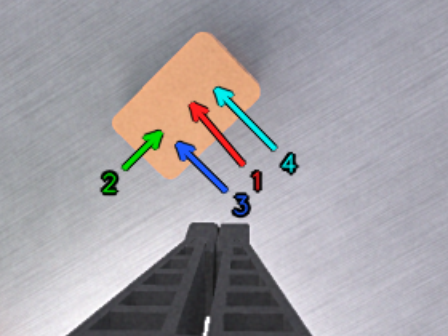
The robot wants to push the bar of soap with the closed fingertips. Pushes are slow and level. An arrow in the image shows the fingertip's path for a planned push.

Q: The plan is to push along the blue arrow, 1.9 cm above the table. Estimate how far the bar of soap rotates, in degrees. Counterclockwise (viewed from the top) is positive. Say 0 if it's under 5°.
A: -24
